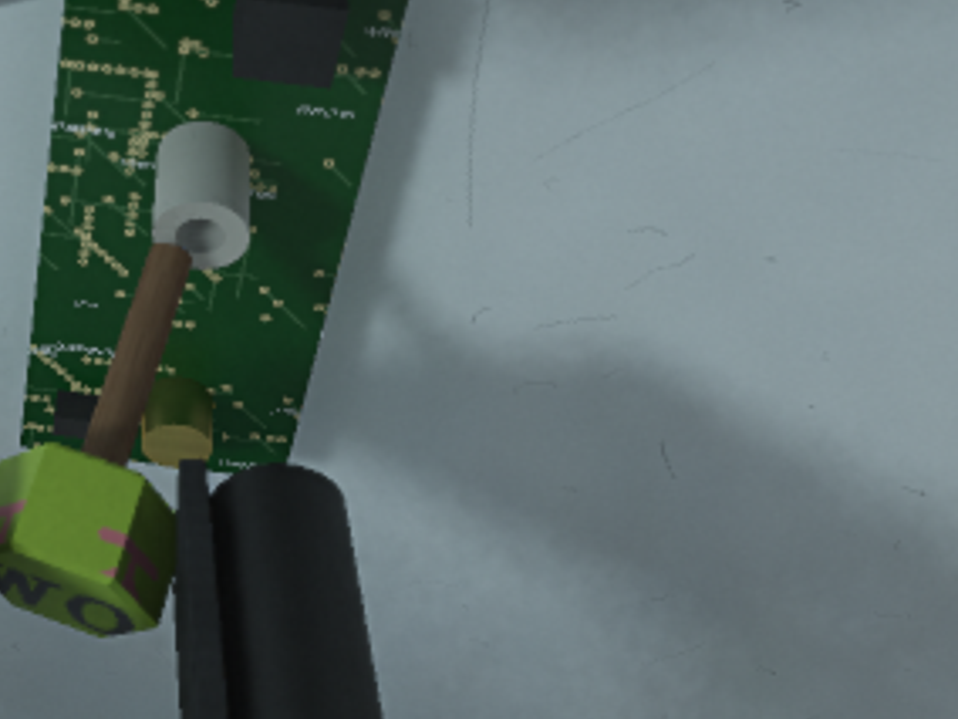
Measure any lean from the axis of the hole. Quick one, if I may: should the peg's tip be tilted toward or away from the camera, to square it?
Away

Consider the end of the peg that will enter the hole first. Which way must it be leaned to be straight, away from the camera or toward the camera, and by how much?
Away from the camera, 13°

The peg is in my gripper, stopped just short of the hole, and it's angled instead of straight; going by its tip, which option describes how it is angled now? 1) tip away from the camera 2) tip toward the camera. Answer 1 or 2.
2

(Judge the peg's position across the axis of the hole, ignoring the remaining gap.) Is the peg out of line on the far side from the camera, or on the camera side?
On the far side from the camera, 1.9 mm.

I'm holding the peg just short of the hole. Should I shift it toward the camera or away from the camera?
I should shift it toward the camera.

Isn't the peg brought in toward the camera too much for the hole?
No

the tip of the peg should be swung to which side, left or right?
left

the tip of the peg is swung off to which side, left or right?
right

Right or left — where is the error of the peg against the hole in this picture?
Left
